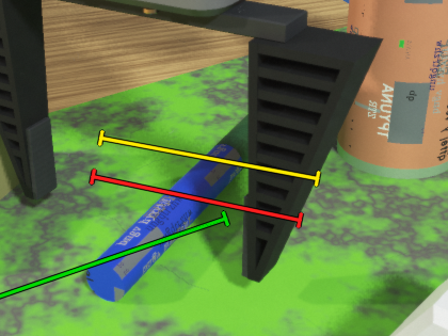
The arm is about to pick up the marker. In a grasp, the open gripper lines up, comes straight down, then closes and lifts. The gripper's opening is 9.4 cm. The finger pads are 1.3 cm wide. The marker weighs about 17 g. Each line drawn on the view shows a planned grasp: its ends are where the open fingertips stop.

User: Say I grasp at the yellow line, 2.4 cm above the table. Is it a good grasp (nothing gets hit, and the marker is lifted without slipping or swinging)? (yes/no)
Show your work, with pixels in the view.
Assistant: Open fingertips: [101, 138] and [317, 178]
Way in: clear.
Between the pads: nothing. They close 0.8 cm short of it.
Answer: no
